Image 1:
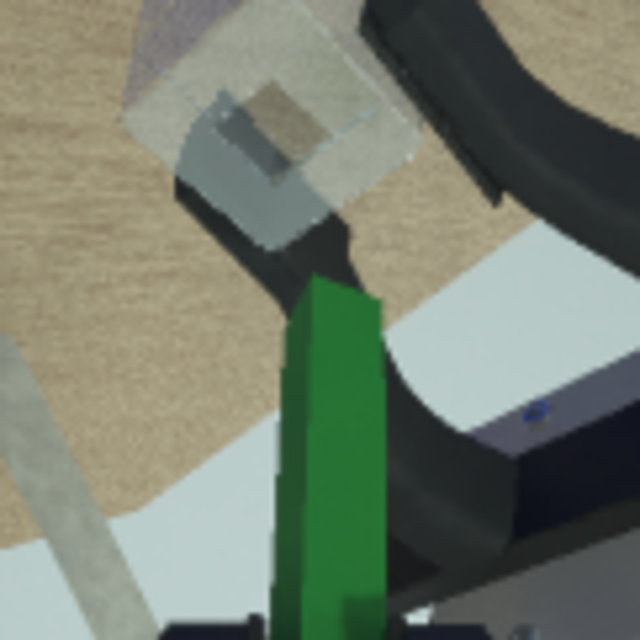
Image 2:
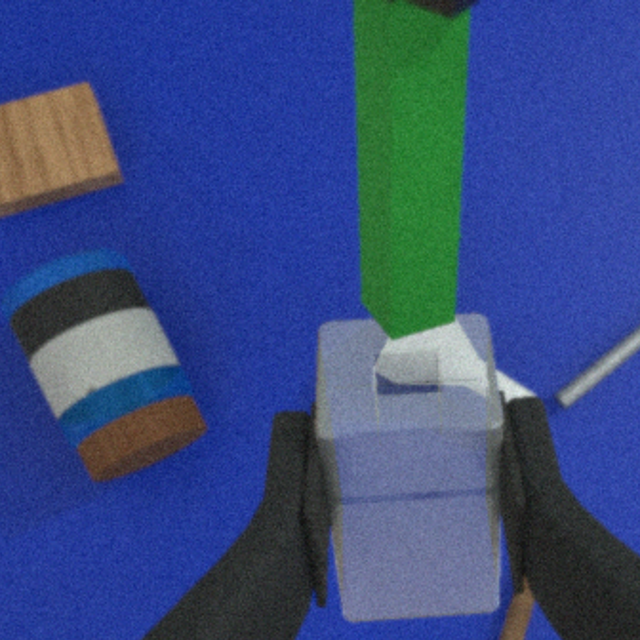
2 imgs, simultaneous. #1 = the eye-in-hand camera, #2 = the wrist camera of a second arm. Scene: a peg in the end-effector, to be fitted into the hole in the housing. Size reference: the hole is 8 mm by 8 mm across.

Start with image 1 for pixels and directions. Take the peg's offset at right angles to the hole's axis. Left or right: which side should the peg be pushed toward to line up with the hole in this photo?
left
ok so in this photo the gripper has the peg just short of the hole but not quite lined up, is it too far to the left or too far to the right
too far to the right
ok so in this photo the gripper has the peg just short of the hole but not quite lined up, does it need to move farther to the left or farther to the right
farther to the left
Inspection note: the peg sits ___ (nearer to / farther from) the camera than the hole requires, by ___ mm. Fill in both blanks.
Farther from, 6 mm
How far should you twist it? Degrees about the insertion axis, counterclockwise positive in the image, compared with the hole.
-24
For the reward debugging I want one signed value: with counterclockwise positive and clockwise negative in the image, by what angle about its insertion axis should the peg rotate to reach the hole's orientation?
-24°
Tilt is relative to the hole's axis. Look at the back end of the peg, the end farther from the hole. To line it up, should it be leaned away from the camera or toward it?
Away
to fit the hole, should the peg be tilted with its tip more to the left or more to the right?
right
